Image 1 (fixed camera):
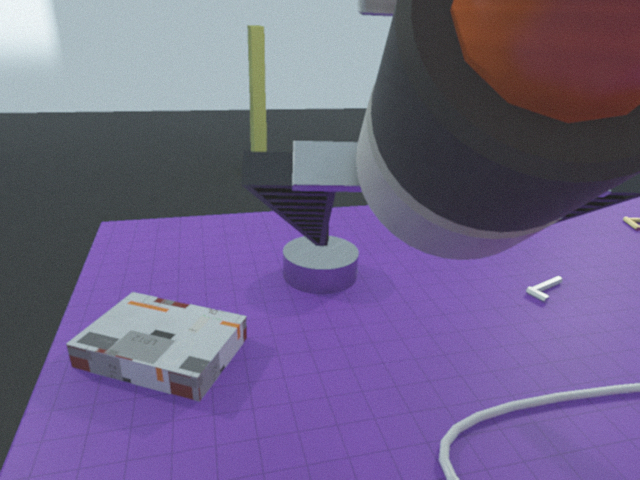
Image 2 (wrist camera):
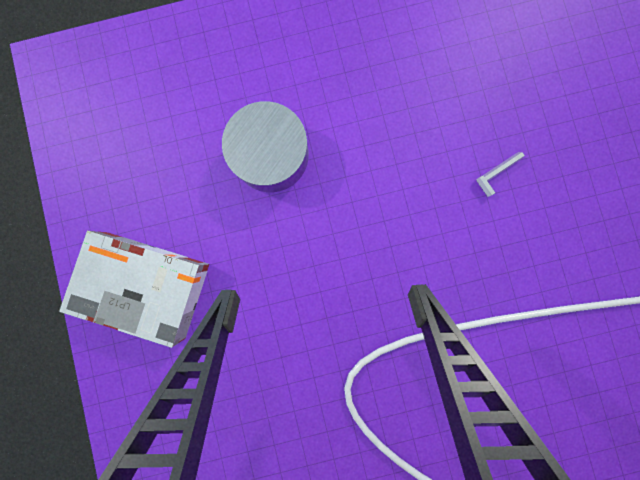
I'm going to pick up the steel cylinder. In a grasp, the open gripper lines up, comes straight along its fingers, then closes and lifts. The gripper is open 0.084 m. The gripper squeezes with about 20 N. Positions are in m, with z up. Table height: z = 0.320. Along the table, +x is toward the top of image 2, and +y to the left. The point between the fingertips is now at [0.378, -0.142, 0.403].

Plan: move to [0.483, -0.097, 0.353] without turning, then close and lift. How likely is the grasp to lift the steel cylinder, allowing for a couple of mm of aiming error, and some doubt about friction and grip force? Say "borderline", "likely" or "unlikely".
unlikely
